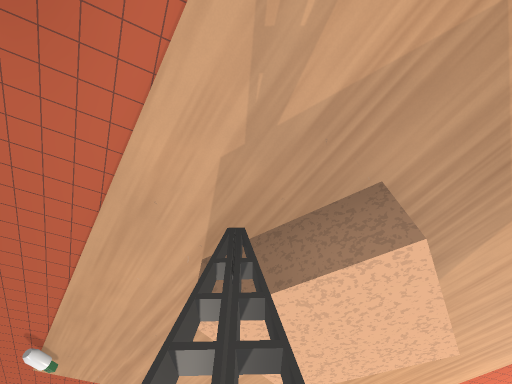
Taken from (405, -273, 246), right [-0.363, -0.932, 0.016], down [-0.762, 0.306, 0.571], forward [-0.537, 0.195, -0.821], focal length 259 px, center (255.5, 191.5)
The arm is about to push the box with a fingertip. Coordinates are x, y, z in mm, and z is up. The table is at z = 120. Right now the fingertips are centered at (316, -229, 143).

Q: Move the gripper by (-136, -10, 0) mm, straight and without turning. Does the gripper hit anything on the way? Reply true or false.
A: true
